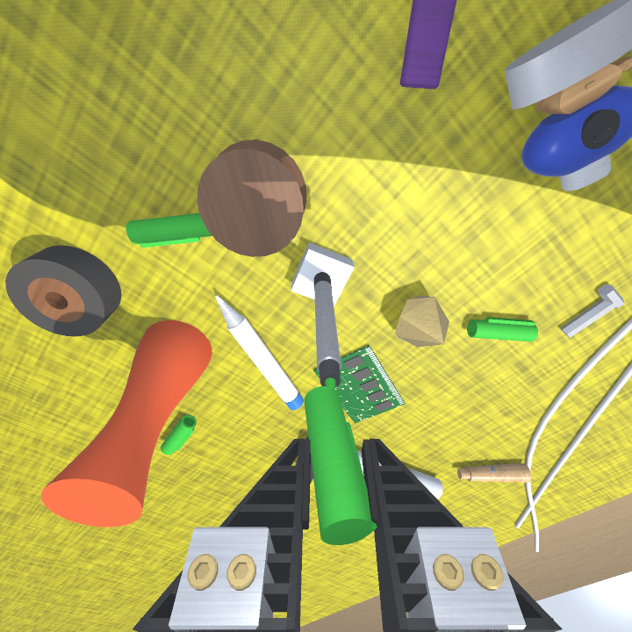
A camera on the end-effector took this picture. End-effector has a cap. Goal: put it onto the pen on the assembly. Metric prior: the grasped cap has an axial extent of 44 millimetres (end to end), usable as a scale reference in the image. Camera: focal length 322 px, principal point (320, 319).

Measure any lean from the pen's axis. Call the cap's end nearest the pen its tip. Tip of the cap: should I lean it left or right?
Right.
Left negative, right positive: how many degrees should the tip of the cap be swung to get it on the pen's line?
6°
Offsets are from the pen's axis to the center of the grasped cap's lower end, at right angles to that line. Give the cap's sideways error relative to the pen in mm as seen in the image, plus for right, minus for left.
-4 mm
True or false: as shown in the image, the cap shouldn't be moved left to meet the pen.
True
